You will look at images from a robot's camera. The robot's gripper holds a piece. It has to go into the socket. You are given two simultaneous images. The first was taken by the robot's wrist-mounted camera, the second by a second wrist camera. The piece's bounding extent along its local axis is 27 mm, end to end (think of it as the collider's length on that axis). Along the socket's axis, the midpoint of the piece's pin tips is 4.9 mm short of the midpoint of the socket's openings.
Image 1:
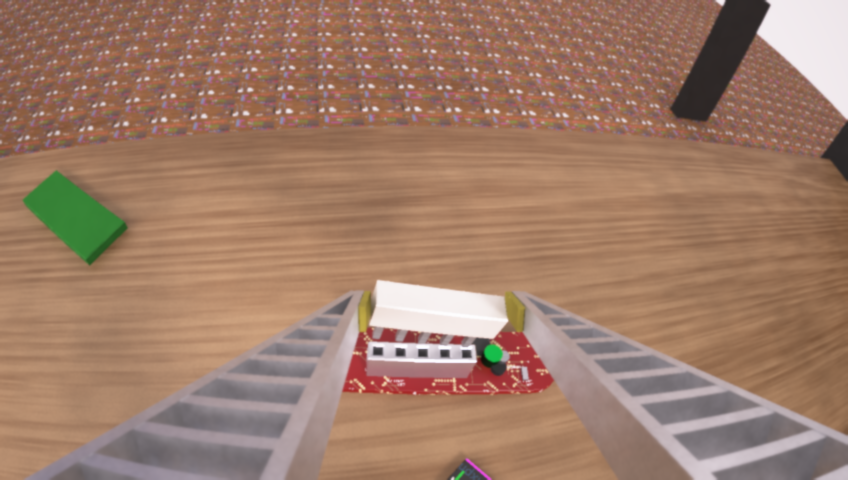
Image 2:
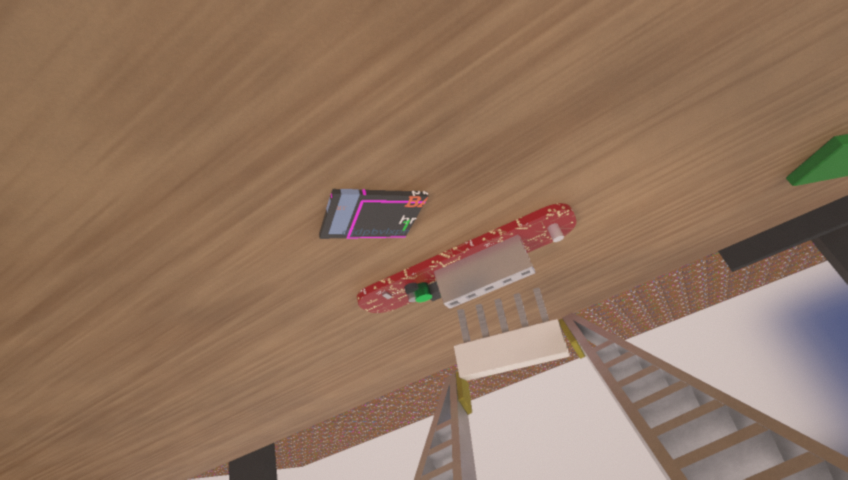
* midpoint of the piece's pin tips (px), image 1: (421, 340)
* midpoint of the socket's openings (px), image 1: (423, 351)
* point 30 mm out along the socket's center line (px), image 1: (437, 309)
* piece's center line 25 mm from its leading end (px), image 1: (442, 304)
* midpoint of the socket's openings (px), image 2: (489, 289)
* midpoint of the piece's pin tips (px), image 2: (497, 299)
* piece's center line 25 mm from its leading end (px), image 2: (512, 361)
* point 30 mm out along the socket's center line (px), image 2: (515, 359)
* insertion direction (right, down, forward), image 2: [-0.25, -0.83, 0.50]
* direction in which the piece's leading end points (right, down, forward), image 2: [-0.15, -0.87, 0.47]
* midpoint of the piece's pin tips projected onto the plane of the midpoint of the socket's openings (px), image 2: (493, 289)
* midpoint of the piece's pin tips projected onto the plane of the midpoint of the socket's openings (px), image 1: (419, 346)

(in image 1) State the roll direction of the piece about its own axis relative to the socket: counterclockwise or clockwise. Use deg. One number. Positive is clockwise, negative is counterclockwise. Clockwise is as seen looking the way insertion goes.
1

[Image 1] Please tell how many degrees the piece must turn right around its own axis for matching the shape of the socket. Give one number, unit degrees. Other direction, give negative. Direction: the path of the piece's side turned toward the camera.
1

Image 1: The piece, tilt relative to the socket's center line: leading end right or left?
left

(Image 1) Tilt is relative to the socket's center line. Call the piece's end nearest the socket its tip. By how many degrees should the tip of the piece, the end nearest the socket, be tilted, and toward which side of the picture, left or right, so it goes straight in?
6° to the right

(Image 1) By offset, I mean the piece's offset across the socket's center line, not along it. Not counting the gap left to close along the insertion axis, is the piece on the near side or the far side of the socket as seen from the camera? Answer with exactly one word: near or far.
far

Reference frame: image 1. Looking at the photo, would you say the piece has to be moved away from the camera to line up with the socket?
No

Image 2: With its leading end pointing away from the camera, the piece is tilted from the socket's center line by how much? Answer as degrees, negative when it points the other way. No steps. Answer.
-1

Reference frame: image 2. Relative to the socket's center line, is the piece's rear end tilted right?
no
